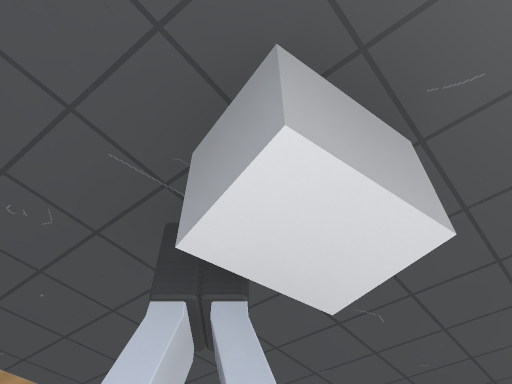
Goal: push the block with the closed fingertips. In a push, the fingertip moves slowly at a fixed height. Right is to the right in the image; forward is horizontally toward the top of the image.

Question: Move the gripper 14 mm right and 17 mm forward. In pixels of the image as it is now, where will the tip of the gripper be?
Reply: (272, 199)

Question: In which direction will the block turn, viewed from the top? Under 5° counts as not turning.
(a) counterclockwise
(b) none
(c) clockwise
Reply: b
